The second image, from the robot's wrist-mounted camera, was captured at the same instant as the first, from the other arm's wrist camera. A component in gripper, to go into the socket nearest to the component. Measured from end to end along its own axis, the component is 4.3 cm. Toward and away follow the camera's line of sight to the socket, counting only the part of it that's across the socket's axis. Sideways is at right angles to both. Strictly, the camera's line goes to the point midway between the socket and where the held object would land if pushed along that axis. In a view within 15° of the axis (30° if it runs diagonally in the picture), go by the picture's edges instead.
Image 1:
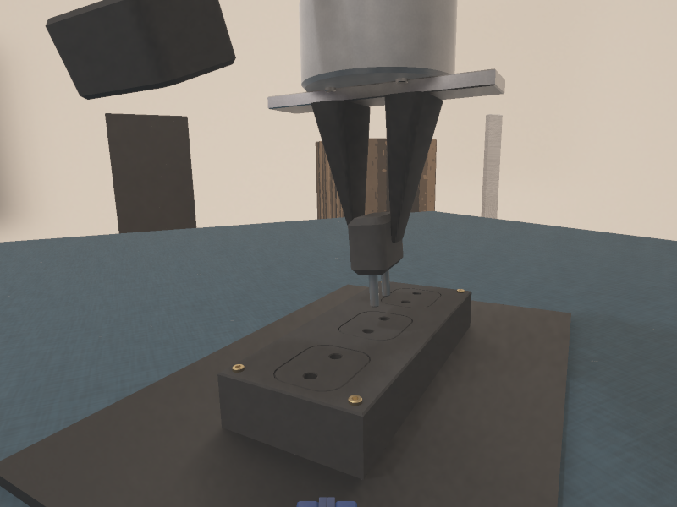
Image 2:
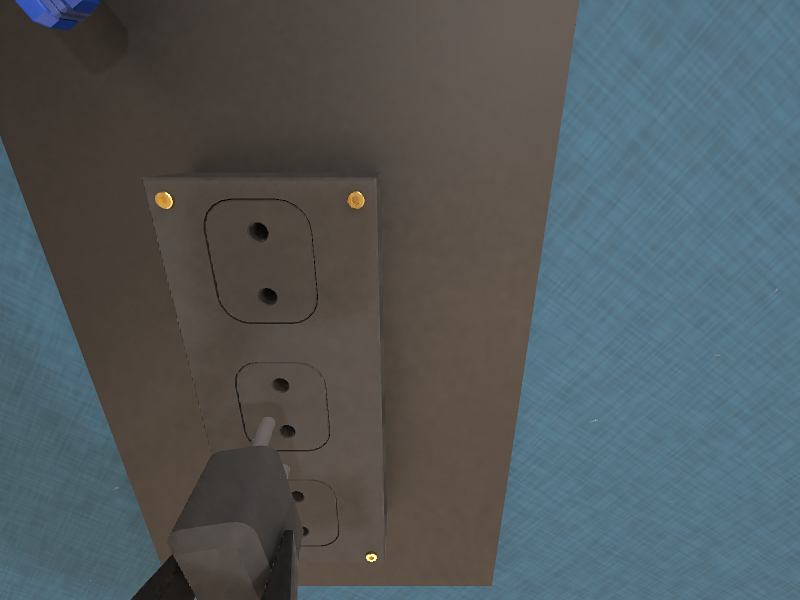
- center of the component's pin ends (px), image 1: (380, 300)
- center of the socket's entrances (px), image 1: (376, 324)
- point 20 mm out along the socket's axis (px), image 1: (376, 285)
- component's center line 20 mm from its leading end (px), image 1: (378, 261)
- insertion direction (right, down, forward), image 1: [0.02, 0.98, 0.19]
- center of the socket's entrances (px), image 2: (283, 409)
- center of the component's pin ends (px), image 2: (276, 445)
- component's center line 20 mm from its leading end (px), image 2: (258, 501)
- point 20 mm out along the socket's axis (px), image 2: (263, 455)
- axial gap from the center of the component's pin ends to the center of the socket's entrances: 11 mm
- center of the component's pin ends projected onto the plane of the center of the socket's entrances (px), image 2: (285, 421)
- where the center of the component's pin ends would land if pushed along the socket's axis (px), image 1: (380, 321)
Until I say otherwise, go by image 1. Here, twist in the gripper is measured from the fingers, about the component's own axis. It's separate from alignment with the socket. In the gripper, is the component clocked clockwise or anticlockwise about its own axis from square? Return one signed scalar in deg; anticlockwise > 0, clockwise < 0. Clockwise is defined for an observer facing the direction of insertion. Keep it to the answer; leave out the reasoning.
7
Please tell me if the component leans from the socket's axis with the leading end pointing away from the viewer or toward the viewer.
toward
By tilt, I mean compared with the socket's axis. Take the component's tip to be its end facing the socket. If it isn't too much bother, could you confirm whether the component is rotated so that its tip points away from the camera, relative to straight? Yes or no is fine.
No
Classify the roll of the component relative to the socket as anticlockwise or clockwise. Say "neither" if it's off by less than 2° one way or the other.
anticlockwise
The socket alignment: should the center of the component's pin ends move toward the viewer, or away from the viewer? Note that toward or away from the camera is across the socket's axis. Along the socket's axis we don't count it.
toward
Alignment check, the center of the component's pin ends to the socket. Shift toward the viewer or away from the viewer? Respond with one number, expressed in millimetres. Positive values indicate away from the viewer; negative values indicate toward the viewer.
-5
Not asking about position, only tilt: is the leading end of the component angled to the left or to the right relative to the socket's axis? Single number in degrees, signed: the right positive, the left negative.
4
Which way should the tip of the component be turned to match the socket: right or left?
Left
